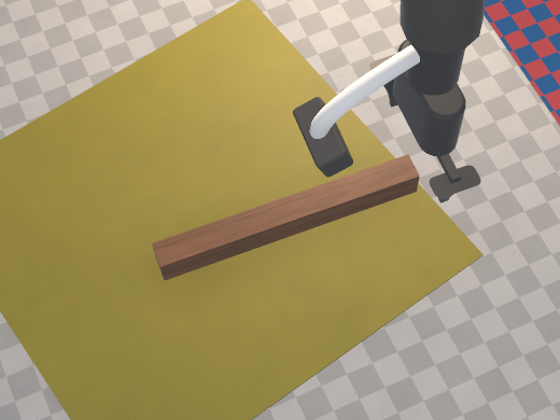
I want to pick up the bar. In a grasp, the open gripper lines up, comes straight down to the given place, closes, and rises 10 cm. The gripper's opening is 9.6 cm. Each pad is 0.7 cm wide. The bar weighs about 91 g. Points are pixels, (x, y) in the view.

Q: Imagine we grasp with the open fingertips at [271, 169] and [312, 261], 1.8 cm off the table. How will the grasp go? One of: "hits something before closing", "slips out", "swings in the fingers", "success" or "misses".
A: success
